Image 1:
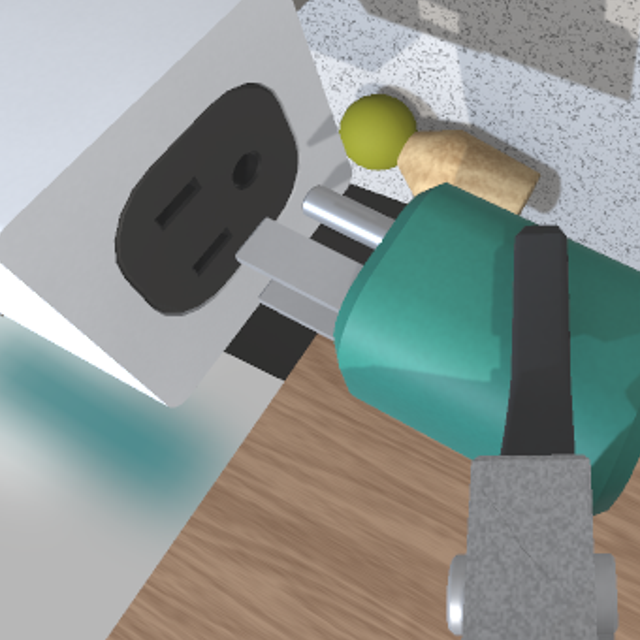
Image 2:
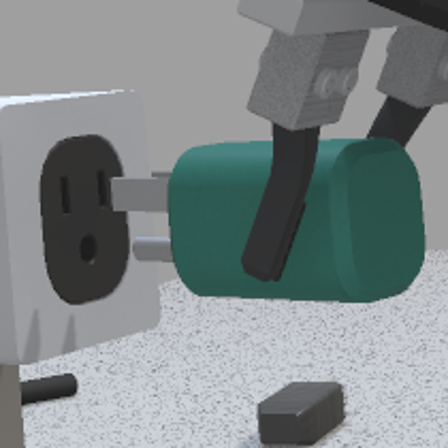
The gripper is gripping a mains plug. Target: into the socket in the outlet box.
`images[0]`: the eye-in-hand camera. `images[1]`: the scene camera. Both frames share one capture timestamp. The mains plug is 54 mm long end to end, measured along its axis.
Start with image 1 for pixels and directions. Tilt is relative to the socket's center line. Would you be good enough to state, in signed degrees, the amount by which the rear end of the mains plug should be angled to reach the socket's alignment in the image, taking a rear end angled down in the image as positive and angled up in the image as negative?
-2°
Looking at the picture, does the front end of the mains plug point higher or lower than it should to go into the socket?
higher
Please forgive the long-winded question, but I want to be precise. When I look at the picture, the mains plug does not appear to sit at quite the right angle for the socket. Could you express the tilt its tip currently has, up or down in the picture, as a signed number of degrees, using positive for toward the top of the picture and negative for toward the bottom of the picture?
+2°
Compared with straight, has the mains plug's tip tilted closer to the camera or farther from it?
Closer to the camera.
